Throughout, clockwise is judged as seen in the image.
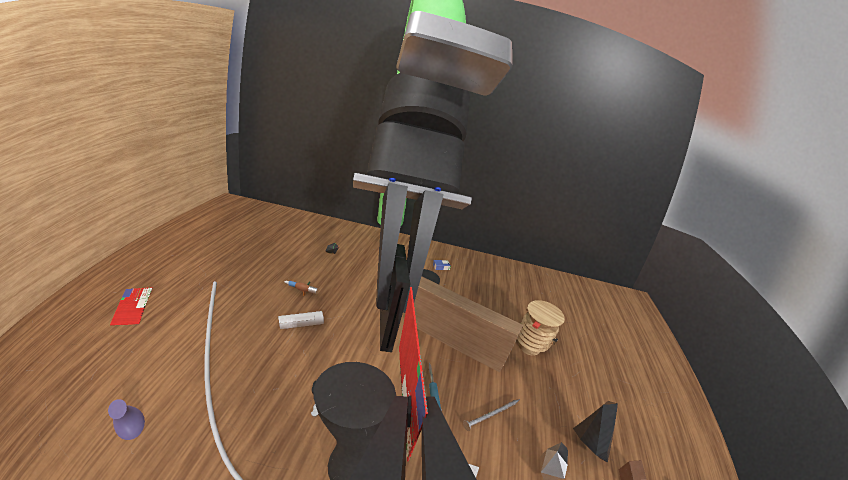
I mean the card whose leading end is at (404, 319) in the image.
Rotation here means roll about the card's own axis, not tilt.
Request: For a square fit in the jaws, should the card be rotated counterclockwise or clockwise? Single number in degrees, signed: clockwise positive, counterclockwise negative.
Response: -9
